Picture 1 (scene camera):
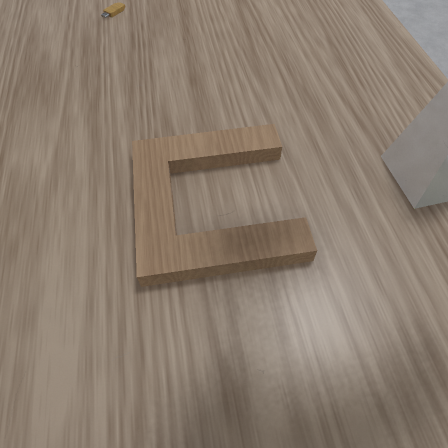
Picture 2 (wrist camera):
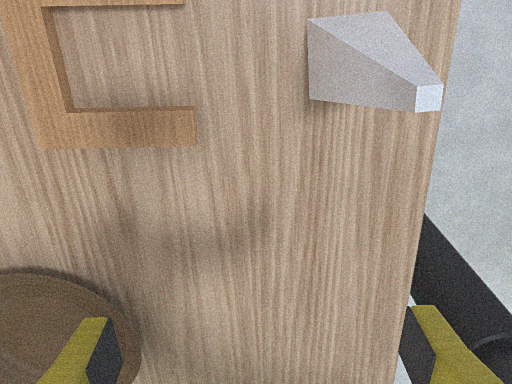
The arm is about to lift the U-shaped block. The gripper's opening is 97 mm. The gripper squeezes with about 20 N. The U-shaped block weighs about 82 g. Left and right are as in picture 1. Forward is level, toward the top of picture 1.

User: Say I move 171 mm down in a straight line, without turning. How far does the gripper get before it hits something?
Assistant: All the way
